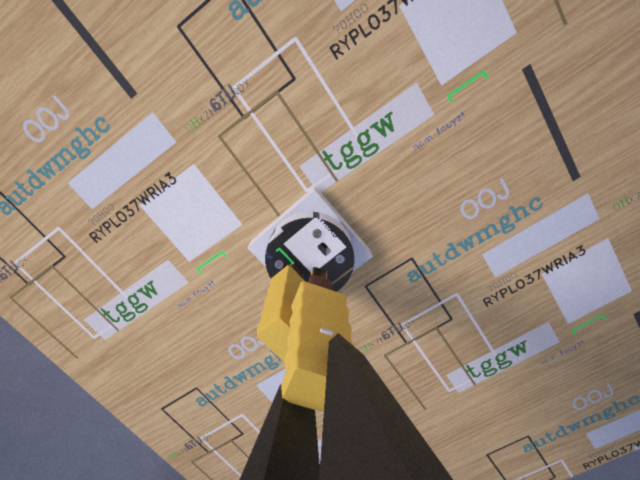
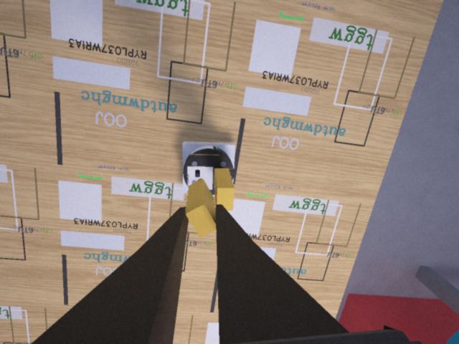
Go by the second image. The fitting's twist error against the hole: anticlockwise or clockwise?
The twist error is anticlockwise.
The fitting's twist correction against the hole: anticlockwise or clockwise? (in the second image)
The twist correction is clockwise.
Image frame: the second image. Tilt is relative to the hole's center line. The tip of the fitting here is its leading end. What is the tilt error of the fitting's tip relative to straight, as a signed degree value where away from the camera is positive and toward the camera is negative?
+2°
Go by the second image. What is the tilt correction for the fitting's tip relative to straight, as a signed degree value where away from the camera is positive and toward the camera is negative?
-2°
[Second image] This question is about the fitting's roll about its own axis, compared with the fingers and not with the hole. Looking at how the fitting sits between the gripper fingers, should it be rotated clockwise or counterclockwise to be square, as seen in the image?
Clockwise
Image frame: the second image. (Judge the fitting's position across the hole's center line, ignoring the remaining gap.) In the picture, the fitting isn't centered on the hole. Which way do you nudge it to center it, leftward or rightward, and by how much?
Leftward, 3.7 mm
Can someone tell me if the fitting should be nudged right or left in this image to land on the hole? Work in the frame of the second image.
It should be nudged left.
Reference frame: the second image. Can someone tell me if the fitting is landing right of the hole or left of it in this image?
It's landing right of it.
